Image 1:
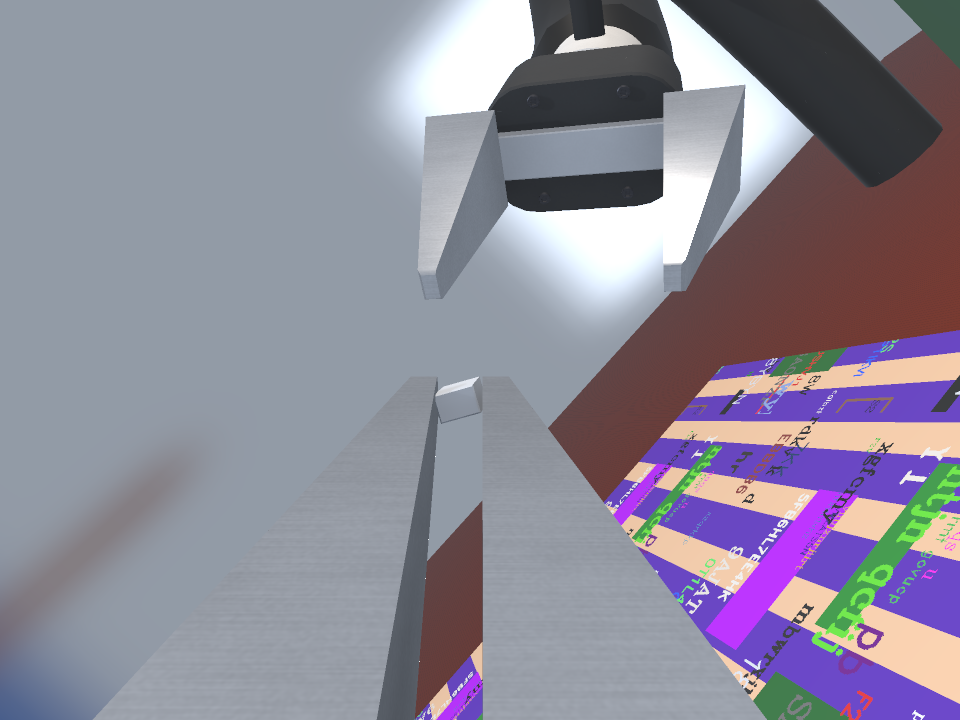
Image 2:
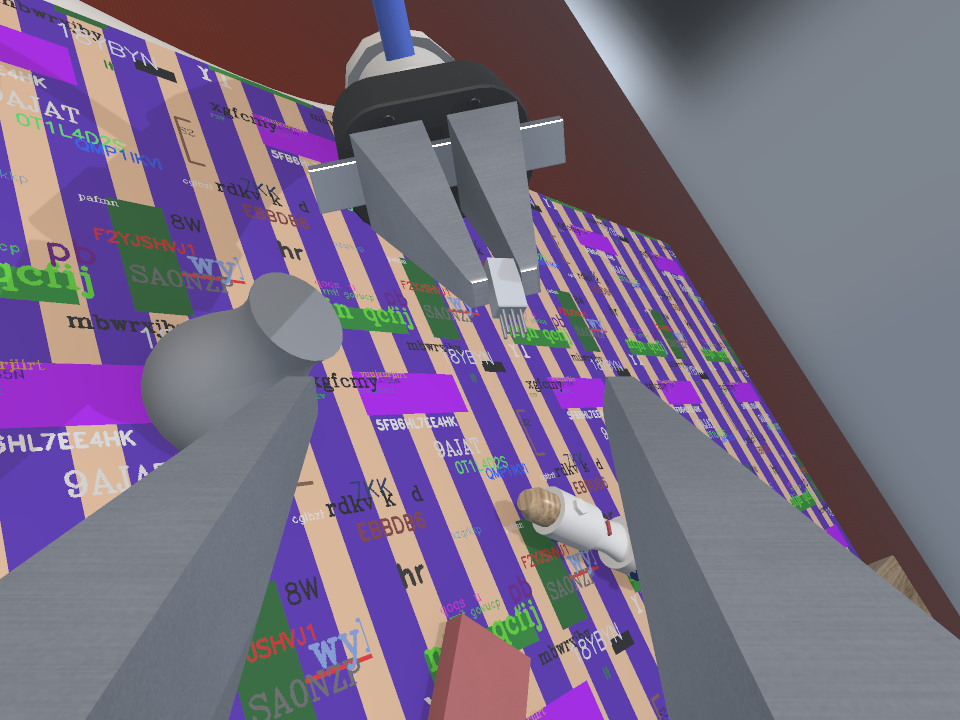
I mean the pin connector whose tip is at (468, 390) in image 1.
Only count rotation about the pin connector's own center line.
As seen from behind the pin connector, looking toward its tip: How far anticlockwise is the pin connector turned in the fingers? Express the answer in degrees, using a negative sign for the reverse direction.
16

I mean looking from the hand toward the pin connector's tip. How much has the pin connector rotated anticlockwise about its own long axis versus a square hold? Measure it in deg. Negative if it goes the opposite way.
16
